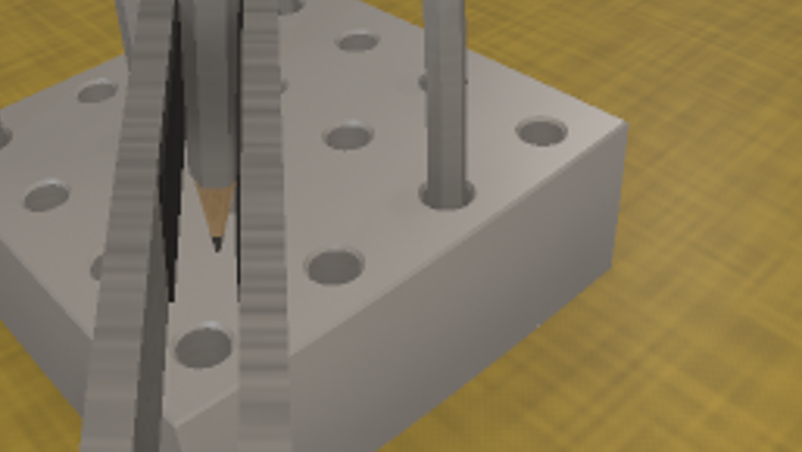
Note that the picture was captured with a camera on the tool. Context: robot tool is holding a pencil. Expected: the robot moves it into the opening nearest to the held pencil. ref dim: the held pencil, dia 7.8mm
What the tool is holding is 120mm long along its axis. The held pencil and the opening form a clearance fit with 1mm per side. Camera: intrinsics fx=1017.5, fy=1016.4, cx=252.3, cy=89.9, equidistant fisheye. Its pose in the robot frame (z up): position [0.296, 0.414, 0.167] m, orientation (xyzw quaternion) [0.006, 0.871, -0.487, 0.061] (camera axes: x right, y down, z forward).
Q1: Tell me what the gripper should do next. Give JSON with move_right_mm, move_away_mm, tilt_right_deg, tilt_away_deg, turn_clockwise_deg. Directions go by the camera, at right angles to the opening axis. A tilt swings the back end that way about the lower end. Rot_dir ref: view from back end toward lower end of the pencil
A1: {"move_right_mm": -5.4, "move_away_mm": -0.2, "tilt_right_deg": -5, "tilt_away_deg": 10, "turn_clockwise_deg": 0}
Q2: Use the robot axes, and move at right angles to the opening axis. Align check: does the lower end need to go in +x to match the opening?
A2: yes
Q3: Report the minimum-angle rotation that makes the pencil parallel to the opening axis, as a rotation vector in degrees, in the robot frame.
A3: [9, 7, 0]
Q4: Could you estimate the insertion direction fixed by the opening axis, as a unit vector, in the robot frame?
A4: [0.00, 0.00, -1.00]
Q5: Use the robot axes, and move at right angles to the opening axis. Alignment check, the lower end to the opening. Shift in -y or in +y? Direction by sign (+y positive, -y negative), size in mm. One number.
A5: 1.3
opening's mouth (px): x=202, y=344
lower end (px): x=217, y=250
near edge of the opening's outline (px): x=206, y=364
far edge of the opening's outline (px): x=199, y=325
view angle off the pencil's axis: 41°
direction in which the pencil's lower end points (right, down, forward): [0.00, 0.76, 0.65]
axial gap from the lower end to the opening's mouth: 20.0 mm
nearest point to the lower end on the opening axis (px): x=184, y=257
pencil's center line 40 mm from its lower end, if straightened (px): x=179, y=29
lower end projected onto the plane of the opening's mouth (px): x=233, y=337
